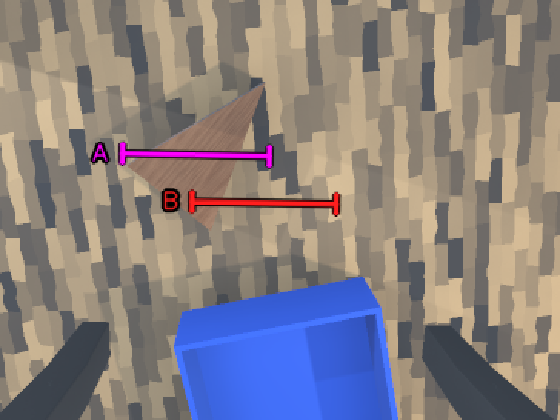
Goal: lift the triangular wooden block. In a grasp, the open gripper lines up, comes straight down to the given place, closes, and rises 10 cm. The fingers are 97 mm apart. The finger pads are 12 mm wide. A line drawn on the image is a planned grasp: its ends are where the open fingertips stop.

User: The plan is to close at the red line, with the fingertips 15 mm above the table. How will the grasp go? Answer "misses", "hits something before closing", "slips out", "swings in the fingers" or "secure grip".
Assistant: hits something before closing
